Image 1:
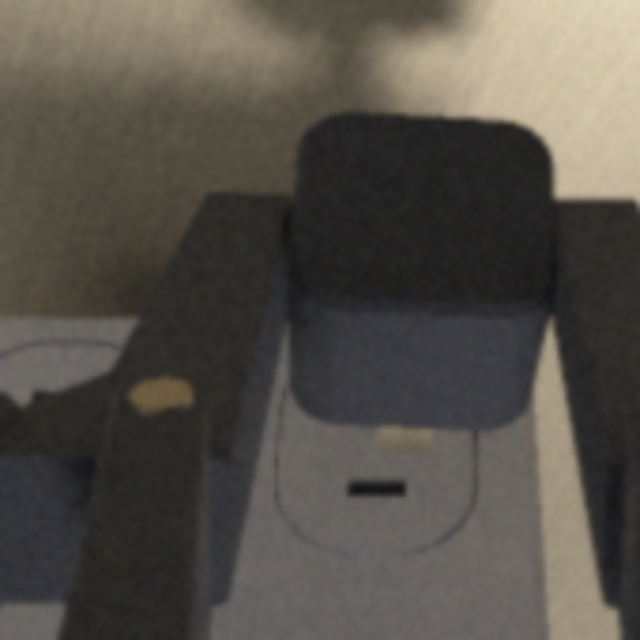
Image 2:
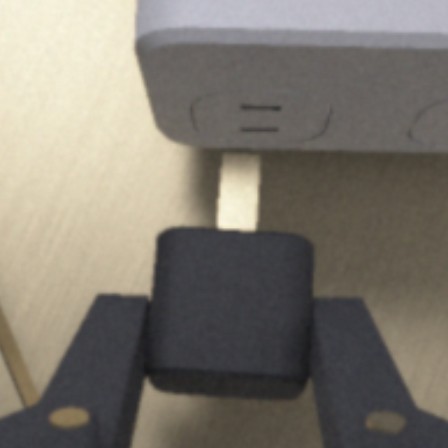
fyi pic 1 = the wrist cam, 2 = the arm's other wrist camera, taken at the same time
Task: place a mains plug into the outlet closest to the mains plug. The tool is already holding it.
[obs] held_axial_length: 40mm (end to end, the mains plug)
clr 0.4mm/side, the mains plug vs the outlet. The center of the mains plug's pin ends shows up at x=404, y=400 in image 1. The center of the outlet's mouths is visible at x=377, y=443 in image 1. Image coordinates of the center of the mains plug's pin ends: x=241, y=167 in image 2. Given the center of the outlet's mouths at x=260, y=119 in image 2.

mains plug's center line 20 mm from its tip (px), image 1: x=414, y=309
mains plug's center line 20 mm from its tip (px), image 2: x=233, y=275
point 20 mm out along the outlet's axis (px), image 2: x=258, y=227
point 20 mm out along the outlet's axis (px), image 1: x=377, y=343
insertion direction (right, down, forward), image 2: [0.02, -0.98, 0.18]
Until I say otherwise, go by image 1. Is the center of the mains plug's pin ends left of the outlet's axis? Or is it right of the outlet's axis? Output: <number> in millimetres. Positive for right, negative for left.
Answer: 3.2
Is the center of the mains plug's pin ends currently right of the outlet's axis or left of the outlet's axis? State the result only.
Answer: right
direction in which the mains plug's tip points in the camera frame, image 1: [-0.08, 0.63, 0.77]
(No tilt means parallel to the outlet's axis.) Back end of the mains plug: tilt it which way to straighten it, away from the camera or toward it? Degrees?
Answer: Away from the camera, 6°
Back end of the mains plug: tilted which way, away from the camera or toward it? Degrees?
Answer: Toward the camera, 6°
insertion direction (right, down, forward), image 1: [-0.03, 0.71, 0.70]
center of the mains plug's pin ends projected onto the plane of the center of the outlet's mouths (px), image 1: x=403, y=443
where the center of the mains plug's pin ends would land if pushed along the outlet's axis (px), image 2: x=242, y=118
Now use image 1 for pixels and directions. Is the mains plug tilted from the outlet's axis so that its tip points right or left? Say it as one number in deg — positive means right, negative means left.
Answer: -2
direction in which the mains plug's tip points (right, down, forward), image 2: [0.06, -0.95, 0.29]
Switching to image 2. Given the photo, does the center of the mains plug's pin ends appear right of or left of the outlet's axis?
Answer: left
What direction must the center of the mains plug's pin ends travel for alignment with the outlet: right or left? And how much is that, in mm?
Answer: 3.2 mm right
